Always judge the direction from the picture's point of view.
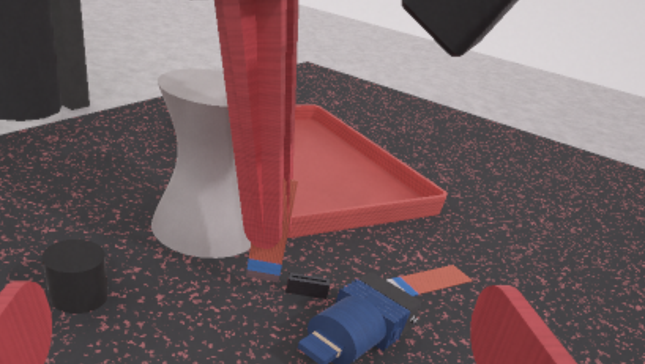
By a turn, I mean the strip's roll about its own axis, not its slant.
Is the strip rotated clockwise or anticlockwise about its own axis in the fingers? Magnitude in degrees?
23° anticlockwise
